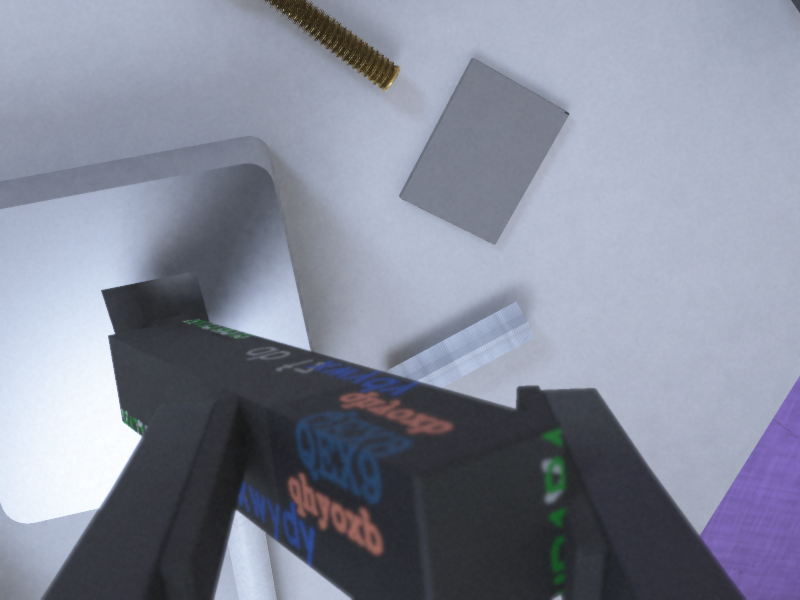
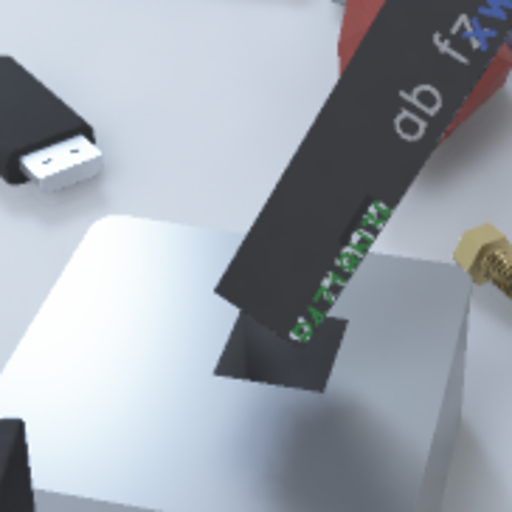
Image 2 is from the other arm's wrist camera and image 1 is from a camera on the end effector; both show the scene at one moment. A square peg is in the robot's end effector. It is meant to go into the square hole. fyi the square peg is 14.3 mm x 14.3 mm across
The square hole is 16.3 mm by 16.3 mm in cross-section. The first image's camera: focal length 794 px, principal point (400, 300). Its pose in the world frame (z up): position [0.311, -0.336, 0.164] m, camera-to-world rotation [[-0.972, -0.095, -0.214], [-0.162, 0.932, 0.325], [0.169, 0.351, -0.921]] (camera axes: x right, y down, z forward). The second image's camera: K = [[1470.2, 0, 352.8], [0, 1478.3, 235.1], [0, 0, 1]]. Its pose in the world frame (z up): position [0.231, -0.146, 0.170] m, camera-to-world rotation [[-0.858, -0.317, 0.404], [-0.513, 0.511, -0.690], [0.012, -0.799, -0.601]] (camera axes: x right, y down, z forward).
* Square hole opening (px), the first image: (161, 323)
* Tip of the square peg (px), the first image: (158, 368)
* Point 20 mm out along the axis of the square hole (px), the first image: (147, 372)
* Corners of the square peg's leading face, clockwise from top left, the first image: (107, 335), (194, 318), (206, 399), (121, 421)
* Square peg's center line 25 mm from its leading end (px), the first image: (212, 395)
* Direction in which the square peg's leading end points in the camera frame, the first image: [-0.55, -0.08, 0.83]
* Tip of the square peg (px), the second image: (273, 299)
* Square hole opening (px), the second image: (282, 346)
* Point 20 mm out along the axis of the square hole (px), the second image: (279, 236)
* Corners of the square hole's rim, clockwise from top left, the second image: (243, 303), (349, 319), (323, 393), (211, 374)
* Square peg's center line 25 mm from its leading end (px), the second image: (359, 162)
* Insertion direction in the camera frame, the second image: [-0.01, 0.80, 0.60]
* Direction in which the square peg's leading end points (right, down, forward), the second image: [-0.47, 0.74, 0.48]
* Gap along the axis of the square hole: 12 mm
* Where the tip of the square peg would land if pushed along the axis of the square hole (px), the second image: (275, 362)
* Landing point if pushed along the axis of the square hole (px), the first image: (165, 340)
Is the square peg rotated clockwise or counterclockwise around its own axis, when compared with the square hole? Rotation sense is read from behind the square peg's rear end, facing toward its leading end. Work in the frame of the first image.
Clockwise
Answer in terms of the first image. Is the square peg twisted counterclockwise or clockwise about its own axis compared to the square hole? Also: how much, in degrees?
7.5 deg clockwise
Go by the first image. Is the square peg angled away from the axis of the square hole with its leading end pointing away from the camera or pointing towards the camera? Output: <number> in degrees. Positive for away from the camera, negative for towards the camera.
21.4
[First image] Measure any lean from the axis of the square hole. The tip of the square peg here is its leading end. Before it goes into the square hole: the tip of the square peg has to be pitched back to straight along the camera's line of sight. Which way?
Toward the lens
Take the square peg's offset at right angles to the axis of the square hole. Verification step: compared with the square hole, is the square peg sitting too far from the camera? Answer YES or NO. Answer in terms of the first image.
YES
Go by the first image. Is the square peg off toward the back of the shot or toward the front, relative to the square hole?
Toward the back
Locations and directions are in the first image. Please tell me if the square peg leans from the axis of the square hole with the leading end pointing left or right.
Left
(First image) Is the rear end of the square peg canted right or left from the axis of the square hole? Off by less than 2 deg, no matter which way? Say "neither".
Right
